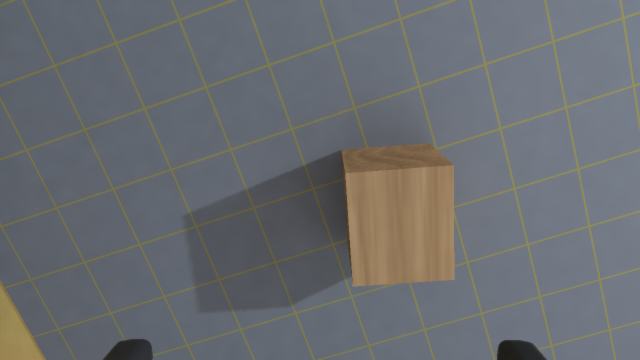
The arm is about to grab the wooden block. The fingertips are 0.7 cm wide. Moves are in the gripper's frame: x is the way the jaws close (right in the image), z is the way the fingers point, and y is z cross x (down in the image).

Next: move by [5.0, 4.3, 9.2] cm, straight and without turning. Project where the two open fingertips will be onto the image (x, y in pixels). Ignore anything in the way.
[357, 303] and [528, 303]

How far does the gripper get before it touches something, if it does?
All the way
